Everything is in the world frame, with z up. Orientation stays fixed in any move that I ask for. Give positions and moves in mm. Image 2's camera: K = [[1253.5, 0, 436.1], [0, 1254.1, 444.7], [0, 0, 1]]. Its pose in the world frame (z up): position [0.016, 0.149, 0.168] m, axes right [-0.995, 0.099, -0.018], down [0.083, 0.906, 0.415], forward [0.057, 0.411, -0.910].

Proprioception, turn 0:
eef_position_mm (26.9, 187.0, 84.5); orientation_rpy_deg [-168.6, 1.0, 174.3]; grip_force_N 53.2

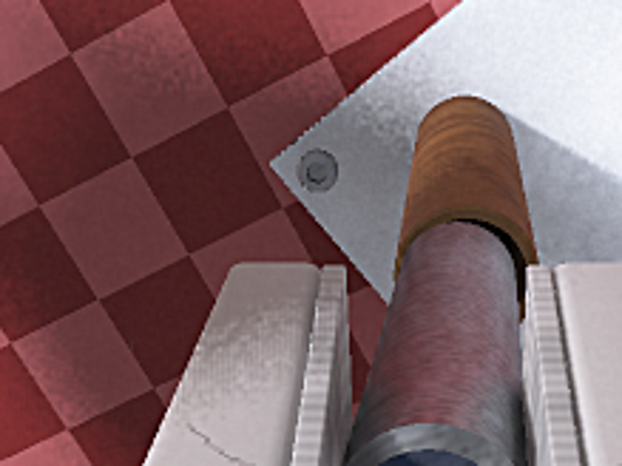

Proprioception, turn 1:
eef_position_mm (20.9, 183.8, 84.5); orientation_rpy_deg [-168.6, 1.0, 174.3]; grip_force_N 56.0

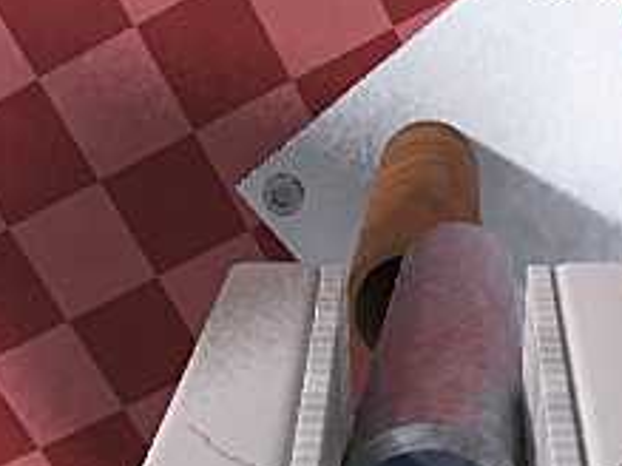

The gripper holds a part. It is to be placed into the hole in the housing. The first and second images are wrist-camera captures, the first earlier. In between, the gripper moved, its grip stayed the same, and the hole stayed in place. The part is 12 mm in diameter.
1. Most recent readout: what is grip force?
56.0 N
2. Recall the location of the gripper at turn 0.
(26.9, 187.0, 84.5)
